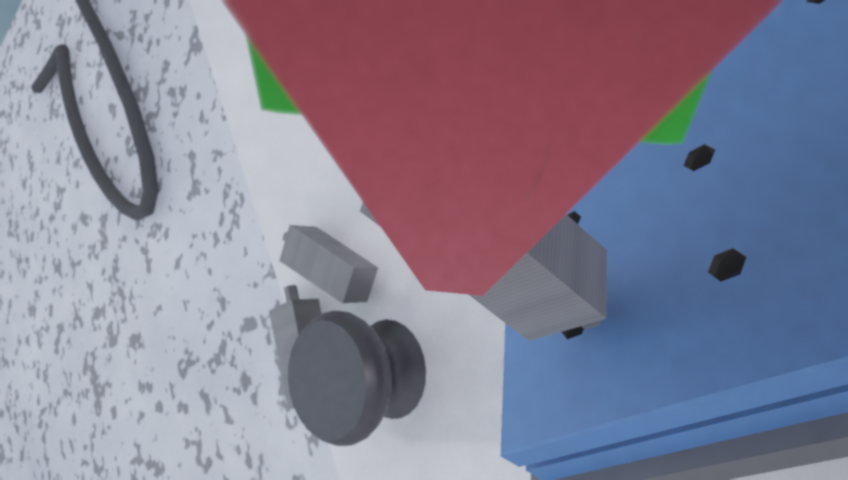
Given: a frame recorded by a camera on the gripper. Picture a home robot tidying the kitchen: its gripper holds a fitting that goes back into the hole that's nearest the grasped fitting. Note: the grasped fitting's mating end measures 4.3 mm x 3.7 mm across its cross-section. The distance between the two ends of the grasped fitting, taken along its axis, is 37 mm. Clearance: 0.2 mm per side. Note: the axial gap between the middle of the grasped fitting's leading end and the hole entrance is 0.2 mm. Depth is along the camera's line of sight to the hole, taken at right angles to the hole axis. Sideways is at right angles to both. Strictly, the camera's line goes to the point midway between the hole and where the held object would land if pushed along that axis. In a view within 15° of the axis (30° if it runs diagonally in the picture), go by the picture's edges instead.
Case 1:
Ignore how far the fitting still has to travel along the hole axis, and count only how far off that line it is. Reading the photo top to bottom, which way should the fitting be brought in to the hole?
Toward the bottom
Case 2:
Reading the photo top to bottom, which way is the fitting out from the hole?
Toward the top
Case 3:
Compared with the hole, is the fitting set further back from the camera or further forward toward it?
Further forward
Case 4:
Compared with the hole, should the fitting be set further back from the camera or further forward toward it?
Further back
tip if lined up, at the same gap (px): (573, 323)
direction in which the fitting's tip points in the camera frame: [0.70, 0.53, 0.48]
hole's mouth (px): (573, 324)
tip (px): (592, 316)
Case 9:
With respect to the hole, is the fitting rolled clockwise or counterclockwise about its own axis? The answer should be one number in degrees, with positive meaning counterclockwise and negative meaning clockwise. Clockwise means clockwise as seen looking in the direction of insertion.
-5
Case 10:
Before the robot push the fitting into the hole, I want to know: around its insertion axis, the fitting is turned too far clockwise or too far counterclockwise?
Too far clockwise
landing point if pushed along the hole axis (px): (593, 317)
